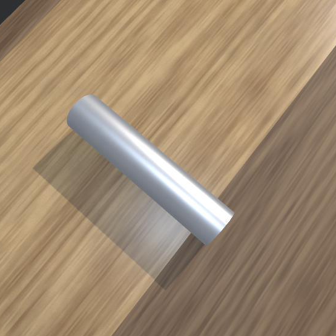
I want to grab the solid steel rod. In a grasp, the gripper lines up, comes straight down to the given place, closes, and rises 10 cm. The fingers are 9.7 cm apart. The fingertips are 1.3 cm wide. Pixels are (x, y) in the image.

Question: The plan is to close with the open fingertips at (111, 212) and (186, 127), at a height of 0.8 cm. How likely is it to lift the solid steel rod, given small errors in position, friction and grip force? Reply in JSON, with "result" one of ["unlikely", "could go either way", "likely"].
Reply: {"result": "likely"}
